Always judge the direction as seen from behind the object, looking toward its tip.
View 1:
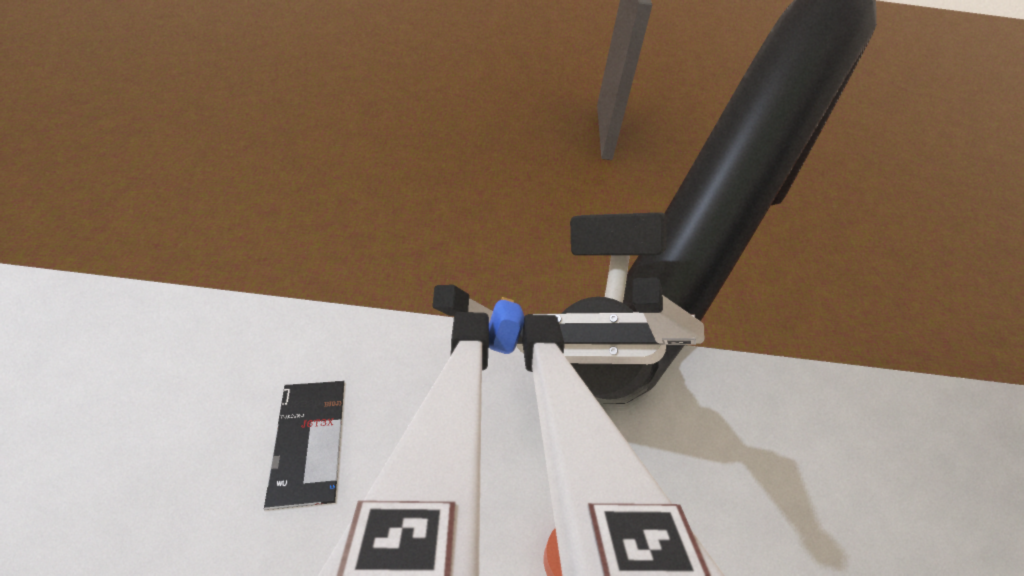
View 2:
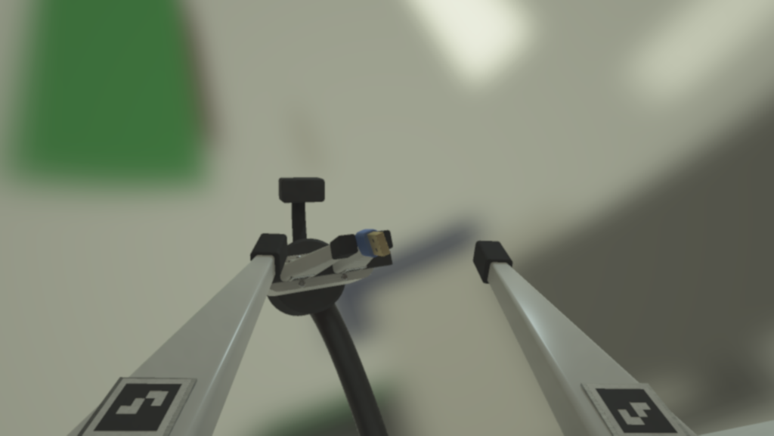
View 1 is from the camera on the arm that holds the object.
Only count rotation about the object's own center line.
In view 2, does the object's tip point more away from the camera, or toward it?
toward
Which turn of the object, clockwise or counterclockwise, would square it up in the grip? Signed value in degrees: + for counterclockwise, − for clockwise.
16
